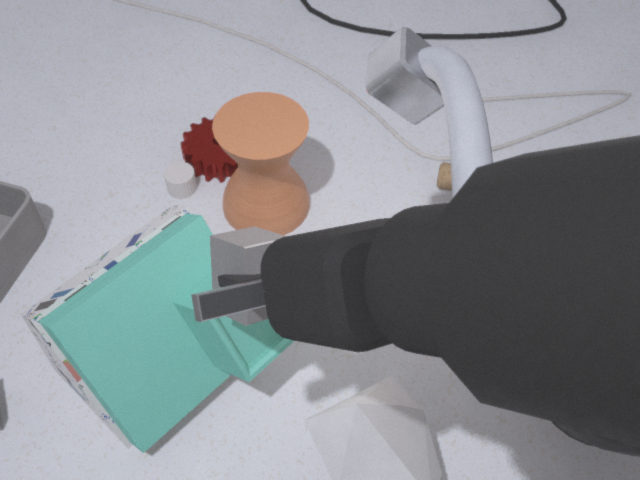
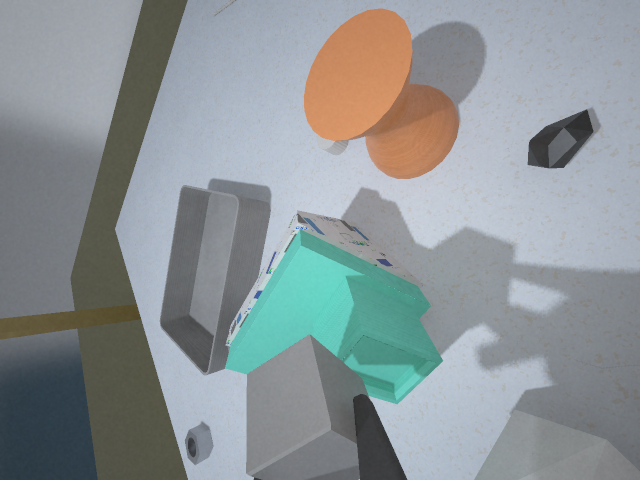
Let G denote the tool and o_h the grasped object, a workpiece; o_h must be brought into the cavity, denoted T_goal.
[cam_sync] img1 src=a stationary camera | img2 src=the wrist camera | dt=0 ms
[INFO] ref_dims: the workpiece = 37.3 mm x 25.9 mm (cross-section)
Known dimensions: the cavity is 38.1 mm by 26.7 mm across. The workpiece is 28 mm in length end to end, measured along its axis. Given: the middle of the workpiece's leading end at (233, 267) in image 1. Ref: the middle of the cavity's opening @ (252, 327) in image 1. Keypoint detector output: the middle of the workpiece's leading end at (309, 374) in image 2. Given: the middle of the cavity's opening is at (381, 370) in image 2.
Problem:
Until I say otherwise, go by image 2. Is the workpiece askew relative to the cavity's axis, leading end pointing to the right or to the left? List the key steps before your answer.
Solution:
Leading end at (309, 374)
20 mm back along its center line: (321, 435)
If it were straight, that would be at (313, 434)
The difference has a component of 7.2 px to the right
At about 3.3 px/mm, that's 7.2 / 3.3 = 2.2 mm
Its tail end leans asin(2.2 / 20) = 6° that way, so its leading end points to the left
=> left
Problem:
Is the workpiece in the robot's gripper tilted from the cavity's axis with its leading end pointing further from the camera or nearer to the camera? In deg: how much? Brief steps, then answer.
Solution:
If it were straight, the workpiece would be seen about 54° from end-on
It's seen about 58° from end-on
Its tail end leans 58 - 54 = 4° further from the camera, so its leading end points nearer to the camera
=> 4 degrees nearer
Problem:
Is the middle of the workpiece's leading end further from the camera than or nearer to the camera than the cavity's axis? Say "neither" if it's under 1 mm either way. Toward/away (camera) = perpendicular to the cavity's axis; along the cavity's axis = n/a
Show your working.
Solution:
Image 2: leading end at (309, 374), cavity at (381, 370)
Image 1: leading end at (233, 267), cavity at (252, 327)
Let g be the gap along the axis, d the offset away from image 2's camera, and s the offset to the right in image 2
s ≈ -29.3 mm
In image 2 it looks -5.5 mm out along the axis: 0.82 g + 0.56 d + 0.07 s = -5.5
In image 1 it looks -24.2 mm across the axis (down is positive): 0.99 d - 0.12 s = -24.2
Solving: g = 14.9 mm, d = -28.0 mm
=> nearer
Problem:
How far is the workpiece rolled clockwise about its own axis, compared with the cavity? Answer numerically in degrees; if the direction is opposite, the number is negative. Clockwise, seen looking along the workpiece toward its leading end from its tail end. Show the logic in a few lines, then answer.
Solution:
Across its leading end, its midline runs from (282, 391) to (336, 357)
Matched to the cavity, that would run from (293, 394) to (326, 353)
So it's rolled about 26° clockwise
=> 26
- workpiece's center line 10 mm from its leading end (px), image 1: (245, 272)
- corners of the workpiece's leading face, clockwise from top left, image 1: (210, 236), (252, 227), (254, 296), (213, 308)
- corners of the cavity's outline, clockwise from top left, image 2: (364, 339), (430, 364), (395, 397), (331, 377)
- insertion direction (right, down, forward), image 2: [-0.10, -0.46, 0.88]
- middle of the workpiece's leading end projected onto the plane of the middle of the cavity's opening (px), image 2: (306, 342)
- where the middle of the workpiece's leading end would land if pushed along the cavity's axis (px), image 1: (218, 264)
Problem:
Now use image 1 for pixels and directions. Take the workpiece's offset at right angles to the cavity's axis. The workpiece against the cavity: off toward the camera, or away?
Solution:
toward the camera
